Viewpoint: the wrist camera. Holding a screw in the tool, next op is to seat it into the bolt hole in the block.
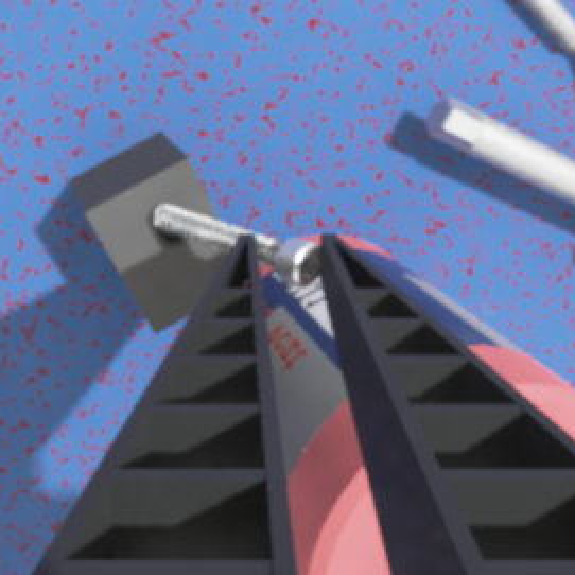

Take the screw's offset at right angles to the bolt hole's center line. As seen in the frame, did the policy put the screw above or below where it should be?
Above
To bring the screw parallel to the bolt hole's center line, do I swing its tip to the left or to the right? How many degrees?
right, 28°
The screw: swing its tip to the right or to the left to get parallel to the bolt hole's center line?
right
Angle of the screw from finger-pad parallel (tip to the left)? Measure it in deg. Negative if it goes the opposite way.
45
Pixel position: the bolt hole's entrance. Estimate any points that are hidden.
(174, 231)
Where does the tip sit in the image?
(162, 215)
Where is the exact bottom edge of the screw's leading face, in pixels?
(162, 227)
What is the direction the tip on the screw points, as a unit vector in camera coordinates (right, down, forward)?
[-0.71, -0.24, 0.66]
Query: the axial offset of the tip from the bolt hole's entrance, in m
0.001 m
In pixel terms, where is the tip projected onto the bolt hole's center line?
(175, 233)
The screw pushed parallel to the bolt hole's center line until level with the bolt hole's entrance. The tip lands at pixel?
(161, 214)
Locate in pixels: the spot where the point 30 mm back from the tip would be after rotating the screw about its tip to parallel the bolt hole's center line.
(202, 271)
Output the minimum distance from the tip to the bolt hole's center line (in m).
0.005 m
